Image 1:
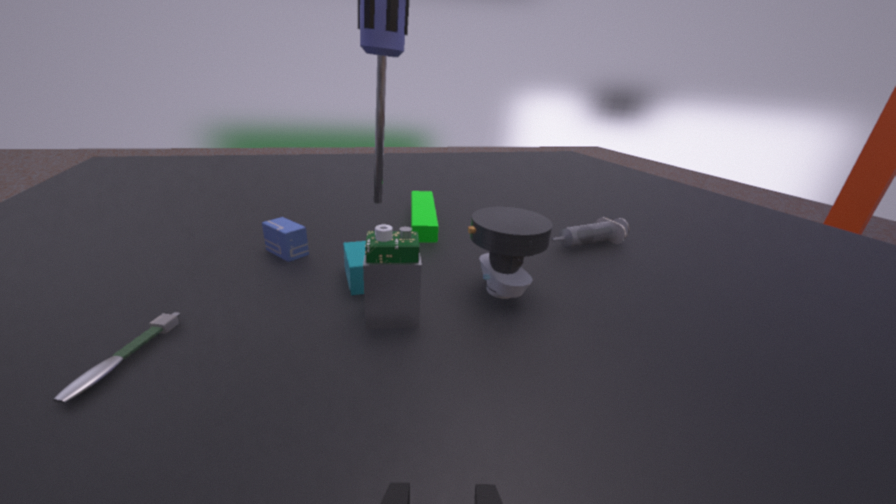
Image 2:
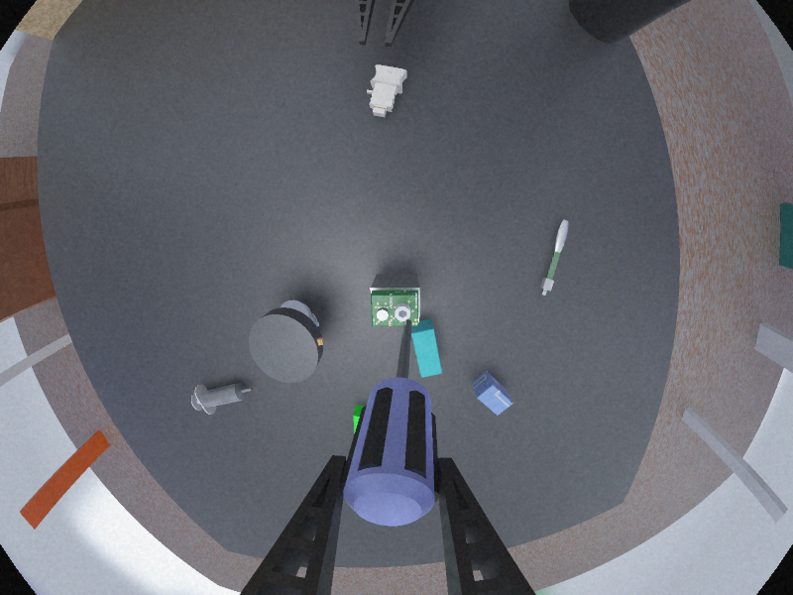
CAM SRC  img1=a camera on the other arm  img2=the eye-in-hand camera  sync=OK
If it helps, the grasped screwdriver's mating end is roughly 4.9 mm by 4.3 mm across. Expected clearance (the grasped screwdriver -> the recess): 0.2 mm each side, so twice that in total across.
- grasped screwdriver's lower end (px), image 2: (407, 322)
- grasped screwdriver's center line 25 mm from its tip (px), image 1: (379, 159)
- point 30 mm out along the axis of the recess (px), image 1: (383, 178)
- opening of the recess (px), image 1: (383, 227)
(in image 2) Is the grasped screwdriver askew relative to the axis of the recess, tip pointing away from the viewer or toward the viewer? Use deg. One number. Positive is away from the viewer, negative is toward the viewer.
1
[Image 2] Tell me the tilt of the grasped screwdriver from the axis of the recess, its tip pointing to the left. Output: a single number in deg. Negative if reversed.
-3
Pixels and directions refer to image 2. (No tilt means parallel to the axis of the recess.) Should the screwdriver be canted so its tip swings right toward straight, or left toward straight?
Left
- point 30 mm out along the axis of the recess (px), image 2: (402, 332)
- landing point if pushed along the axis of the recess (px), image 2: (407, 313)
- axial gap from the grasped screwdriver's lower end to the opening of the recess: 15.6 mm
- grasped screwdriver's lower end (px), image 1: (377, 202)
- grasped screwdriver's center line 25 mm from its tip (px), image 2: (406, 339)
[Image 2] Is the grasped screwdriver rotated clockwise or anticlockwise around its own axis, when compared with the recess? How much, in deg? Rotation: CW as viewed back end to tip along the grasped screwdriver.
Can't tell exactly from this view: somewhere between 11° anticlockwise and 43° anticlockwise. A closer look or another angle would help.
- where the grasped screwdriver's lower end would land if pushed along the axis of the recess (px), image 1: (378, 227)
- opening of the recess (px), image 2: (402, 314)
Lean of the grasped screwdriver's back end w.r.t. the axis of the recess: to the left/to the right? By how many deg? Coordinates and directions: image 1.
3° right
